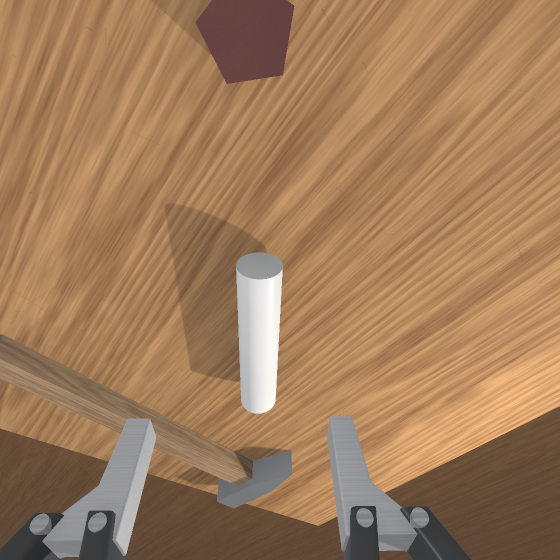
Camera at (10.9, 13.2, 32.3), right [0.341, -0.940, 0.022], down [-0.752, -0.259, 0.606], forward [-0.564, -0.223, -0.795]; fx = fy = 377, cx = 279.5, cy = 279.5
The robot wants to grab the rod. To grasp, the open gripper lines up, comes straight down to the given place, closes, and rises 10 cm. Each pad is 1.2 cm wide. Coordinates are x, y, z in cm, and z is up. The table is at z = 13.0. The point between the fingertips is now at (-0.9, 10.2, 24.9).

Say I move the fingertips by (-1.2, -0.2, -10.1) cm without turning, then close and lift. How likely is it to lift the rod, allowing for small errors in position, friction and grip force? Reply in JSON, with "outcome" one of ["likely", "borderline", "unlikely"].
{"outcome": "borderline"}

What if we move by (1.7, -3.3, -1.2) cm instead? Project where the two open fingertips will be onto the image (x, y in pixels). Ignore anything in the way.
(258, 389) and (423, 388)

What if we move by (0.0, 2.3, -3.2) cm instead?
(115, 346) and (267, 345)
